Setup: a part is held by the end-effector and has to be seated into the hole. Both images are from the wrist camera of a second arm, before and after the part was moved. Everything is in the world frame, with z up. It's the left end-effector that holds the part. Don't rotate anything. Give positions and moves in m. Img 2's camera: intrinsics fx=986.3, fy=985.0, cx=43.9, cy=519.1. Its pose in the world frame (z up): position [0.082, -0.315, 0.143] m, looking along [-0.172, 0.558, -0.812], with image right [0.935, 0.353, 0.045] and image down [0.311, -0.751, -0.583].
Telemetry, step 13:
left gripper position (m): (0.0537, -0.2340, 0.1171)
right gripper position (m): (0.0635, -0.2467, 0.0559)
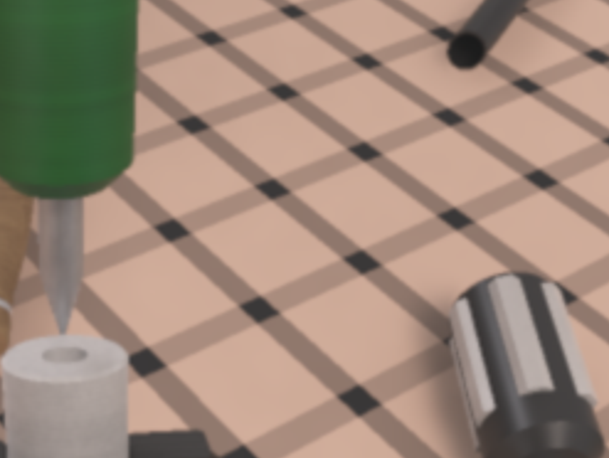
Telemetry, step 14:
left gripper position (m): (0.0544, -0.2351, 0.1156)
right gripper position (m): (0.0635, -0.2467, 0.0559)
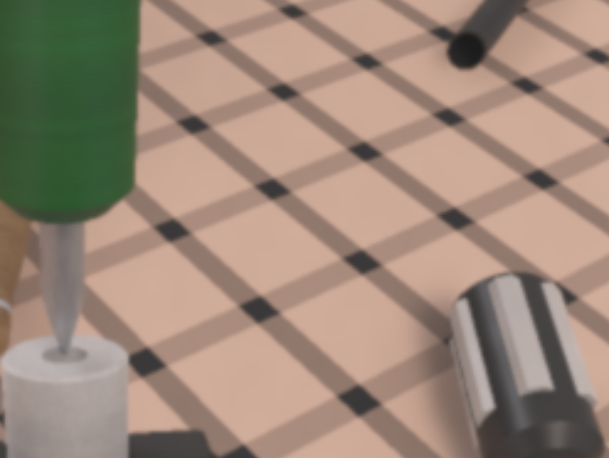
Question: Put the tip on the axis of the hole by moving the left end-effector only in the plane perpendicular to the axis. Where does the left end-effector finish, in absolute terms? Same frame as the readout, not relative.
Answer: (0.0544, -0.2349, 0.1155)
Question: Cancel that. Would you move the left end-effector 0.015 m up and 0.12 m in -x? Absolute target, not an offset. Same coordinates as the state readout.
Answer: (-0.0656, -0.2351, 0.1306)
